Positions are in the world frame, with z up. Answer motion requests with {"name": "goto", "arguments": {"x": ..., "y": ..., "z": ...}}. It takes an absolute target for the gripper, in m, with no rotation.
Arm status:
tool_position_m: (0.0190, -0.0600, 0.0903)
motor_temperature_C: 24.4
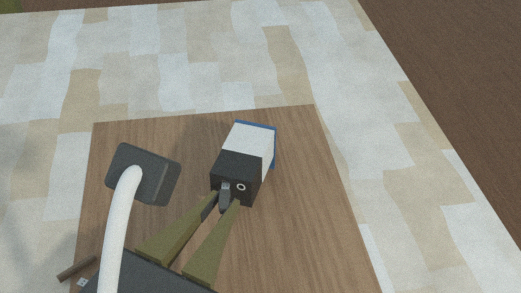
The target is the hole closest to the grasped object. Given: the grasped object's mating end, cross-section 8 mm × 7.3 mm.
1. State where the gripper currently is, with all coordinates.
(0.0190, -0.0600, 0.0903)
